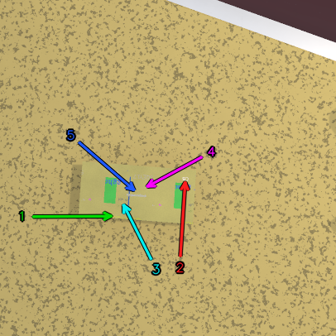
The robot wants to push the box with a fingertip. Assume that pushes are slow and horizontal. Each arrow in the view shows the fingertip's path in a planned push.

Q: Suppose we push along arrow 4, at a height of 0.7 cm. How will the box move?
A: It slides, and turns clockwise by about 20° (seen from above).
